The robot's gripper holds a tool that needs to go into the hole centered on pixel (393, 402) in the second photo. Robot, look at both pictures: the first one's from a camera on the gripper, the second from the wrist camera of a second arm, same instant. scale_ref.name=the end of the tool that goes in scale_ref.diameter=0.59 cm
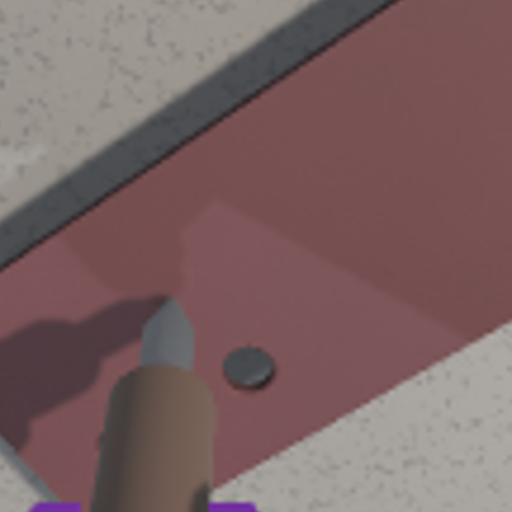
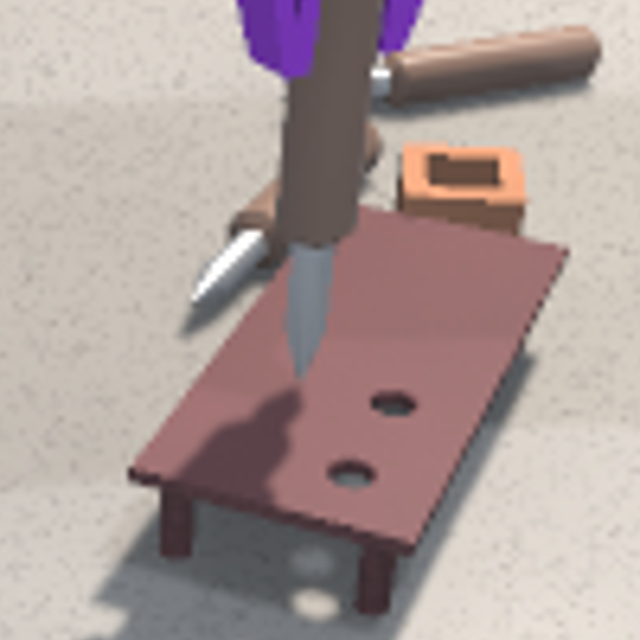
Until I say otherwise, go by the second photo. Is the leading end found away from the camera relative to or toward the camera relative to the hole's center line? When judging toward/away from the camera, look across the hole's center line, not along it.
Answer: away

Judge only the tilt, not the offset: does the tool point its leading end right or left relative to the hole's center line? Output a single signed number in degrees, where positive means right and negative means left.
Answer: 1

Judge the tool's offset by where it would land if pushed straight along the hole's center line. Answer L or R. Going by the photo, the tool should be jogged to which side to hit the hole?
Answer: R

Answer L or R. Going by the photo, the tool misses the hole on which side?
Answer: L

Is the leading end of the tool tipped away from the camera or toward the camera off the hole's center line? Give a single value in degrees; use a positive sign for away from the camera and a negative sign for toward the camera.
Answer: 1

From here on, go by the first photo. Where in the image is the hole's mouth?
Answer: (248, 371)

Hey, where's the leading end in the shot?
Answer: (172, 301)

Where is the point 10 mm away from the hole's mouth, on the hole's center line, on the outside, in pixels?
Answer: (249, 413)

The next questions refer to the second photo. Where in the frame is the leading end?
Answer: (300, 380)

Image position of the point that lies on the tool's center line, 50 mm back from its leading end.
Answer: (333, 47)

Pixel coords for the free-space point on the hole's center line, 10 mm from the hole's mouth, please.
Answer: (402, 342)

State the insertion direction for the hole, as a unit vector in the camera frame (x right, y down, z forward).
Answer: [0.01, 0.76, 0.65]

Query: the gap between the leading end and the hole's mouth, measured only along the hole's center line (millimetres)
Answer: 1 mm

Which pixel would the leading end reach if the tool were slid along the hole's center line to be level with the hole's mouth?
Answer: (299, 386)

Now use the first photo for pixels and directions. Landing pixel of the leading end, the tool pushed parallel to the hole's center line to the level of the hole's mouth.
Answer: (172, 297)
